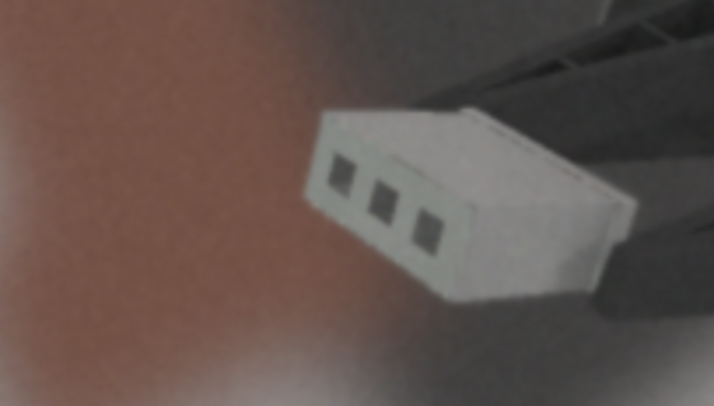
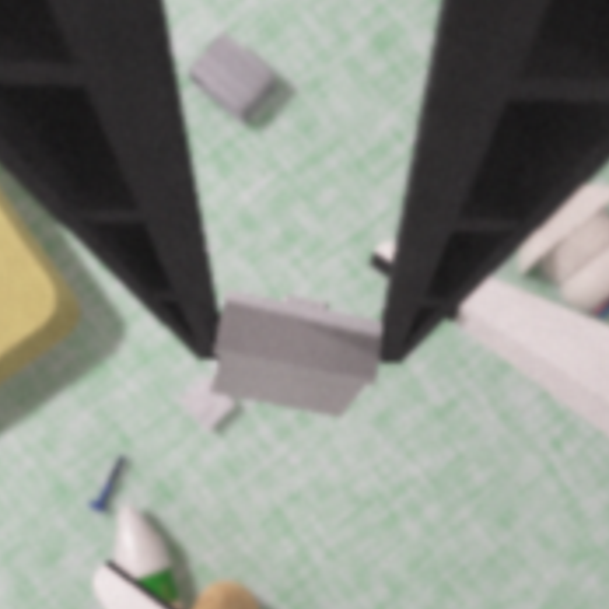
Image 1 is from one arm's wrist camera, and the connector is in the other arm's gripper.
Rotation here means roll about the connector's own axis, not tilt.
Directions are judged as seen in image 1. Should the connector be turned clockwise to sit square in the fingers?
yes

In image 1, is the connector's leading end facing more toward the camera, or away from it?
toward

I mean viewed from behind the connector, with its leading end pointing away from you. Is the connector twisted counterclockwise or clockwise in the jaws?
clockwise

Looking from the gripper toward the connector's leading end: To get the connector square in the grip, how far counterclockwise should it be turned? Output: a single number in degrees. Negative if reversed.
7

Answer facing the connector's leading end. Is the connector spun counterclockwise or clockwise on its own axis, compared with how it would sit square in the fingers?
counterclockwise
